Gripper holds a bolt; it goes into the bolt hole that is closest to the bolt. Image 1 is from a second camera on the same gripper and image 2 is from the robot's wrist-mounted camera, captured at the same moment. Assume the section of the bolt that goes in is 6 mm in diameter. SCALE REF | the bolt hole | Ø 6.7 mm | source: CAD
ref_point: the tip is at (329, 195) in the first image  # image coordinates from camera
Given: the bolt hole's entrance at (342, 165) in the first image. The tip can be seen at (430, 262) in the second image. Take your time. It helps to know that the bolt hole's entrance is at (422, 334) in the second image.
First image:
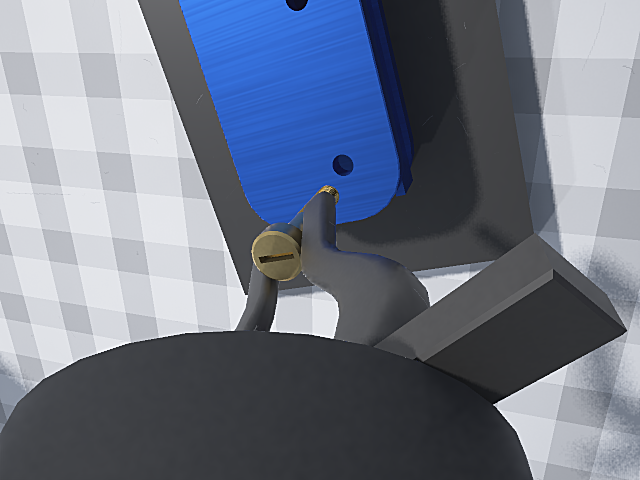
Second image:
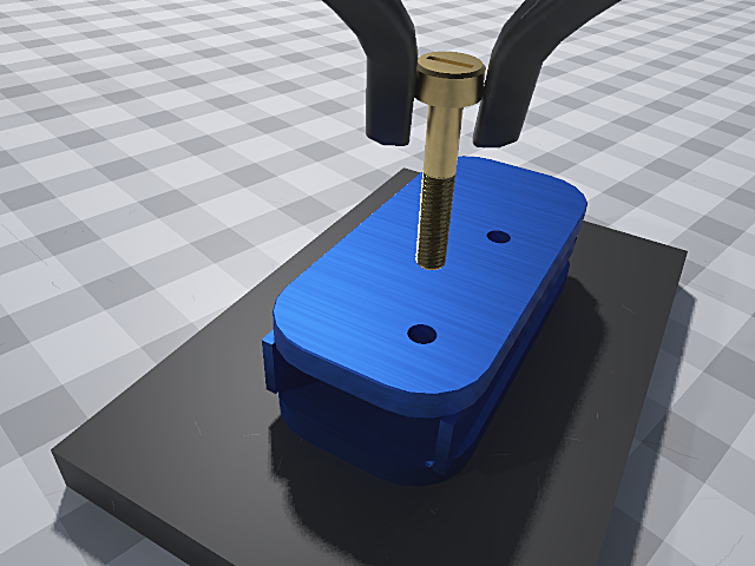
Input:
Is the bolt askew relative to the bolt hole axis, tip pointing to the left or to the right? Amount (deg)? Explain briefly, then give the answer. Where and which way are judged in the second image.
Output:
Tip at (430, 262)
30 mm back along its center line: (444, 116)
If it were straight, that would be at (448, 114)
The difference has a component of 3.2 px to the left
At about 6.03 px/mm, that's 3.2 / 6.03 = 0.5 mm
Its tail end leans asin(0.5 / 30) = 1° that way, so its tip points to the right
Answer: Right, 1 deg

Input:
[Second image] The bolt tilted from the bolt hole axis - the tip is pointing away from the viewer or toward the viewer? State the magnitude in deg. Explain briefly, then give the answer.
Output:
If it were straight, the bolt would be seen about 56° from end-on
It's seen about 54° from end-on
Its tail end leans 56 - 54 = 2° toward the viewer, so its tip points away from the viewer
Answer: Away, 2 deg

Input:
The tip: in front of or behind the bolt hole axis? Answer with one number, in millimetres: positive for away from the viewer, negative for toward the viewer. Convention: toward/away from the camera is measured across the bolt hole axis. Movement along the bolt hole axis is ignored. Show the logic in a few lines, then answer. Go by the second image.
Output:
The second image: tip at (430, 262), bolt hole at (422, 334)
The first image: tip at (329, 195), bolt hole at (342, 165)
Let g be the gap along the axis, d the offset away from the second image's camera, and s the offset to the right in the second image
s ≈ 0.0 mm
In the second image it looks 14.2 mm out along the axis: 0.75 g + 0.66 d = 14.2
In the first image it looks 3.4 mm across the axis (down is positive): -0.99 d + 0.11 s = 3.4
Solving: g = 22.0 mm, d = -3.4 mm
Answer: -3.4
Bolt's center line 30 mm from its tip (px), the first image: (291, 240)
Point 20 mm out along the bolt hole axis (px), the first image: (323, 183)
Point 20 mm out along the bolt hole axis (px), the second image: (430, 260)
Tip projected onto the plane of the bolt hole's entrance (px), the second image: (420, 344)
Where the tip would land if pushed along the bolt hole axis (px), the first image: (349, 174)

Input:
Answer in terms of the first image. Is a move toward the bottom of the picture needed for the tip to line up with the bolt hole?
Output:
No

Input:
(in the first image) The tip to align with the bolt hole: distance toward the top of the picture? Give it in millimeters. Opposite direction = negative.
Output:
2.7
